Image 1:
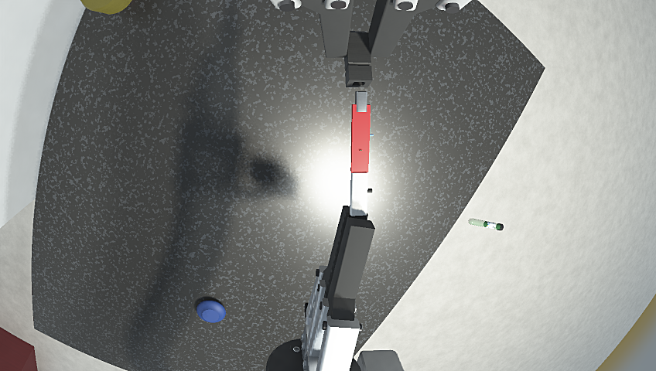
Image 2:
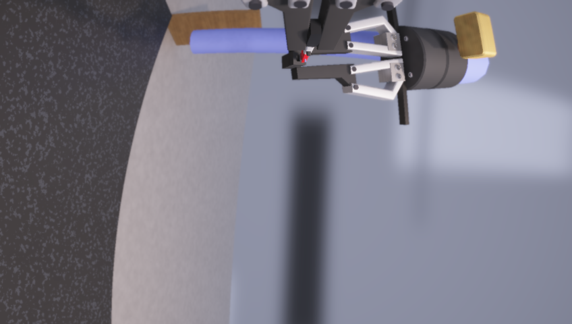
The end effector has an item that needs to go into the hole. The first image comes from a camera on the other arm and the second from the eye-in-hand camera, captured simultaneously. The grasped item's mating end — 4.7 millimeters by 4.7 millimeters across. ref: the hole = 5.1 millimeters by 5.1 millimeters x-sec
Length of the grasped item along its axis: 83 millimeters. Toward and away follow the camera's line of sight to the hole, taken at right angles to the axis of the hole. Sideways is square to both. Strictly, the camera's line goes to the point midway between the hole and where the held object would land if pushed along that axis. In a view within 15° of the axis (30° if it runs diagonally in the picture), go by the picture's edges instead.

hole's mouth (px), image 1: [358, 83]
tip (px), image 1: [361, 91]
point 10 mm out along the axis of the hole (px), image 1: [360, 106]
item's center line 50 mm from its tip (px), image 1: [358, 200]
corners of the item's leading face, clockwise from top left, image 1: [354, 91], [365, 91], [367, 91], [356, 91]
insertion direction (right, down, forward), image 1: [-0.04, -1.00, 0.01]
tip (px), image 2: [302, 58]
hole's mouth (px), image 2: [299, 57]
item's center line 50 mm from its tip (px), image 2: [309, 42]
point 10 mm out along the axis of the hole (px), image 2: [305, 55]
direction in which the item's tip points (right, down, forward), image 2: [-0.03, -0.20, 0.98]
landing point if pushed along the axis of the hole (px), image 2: [300, 58]
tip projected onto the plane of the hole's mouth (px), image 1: [360, 83]
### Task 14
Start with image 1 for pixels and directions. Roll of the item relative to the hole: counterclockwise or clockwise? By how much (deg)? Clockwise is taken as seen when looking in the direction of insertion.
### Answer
Can't tell exactly from this view: probably between 19° clockwise and 20° counterclockwise. A closer look or another angle would help.
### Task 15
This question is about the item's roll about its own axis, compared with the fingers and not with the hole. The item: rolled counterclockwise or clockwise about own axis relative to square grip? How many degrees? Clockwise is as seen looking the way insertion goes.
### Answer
Unclear from this view: somewhere between 35° clockwise and 5° counterclockwise. I'd look again from closer, or from another side.
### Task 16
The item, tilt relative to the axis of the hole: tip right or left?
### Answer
right
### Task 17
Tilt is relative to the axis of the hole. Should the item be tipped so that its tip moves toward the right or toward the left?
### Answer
Its tip should move toward the left.
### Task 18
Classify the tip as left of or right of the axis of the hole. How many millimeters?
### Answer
right, 0.9 mm
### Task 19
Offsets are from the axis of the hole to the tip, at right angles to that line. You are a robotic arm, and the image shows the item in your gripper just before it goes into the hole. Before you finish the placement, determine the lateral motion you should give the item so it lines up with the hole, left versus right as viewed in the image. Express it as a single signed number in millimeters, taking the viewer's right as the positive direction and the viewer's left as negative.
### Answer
-0.9 mm
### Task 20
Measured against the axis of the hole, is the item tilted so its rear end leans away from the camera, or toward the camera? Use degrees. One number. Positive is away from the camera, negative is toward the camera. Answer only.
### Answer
21
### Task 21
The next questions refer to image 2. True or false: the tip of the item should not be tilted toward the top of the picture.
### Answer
False
